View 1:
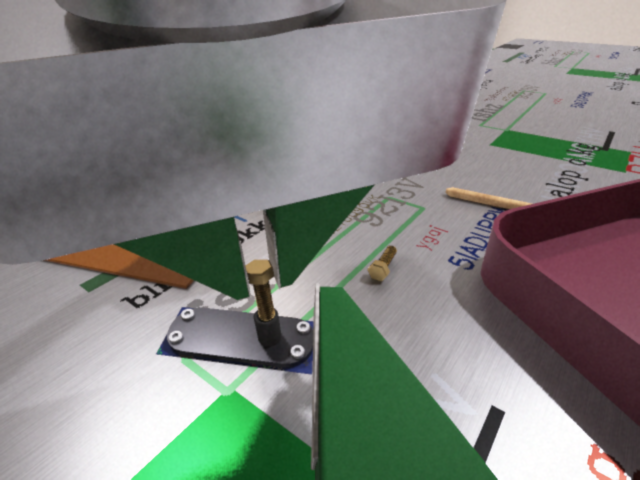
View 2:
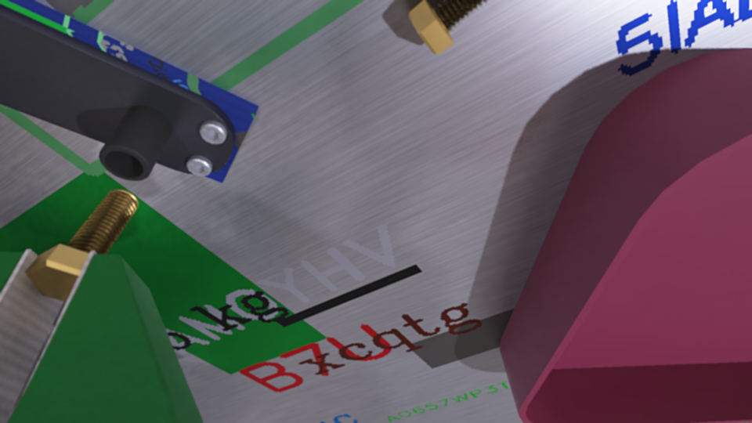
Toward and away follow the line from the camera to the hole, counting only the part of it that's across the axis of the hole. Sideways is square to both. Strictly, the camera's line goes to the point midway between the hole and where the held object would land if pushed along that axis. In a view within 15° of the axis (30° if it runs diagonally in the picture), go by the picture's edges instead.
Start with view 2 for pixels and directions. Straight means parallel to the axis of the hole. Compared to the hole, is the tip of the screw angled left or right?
Right.
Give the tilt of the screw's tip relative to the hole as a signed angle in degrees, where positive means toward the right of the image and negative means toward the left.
+5°
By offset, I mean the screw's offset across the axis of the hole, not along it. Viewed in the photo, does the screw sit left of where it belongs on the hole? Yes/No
No
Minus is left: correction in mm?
-3 mm
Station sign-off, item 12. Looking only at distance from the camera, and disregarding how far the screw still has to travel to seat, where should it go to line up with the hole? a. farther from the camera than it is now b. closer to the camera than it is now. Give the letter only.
b
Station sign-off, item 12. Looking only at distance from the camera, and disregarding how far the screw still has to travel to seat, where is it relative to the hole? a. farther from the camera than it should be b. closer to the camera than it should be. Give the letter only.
a
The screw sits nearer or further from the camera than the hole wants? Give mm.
Further, 4 mm.
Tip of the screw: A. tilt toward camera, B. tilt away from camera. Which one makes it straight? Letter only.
A
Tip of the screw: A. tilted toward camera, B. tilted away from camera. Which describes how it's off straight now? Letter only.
B
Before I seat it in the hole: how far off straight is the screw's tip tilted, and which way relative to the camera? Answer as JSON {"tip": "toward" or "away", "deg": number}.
{"tip": "away", "deg": 7}
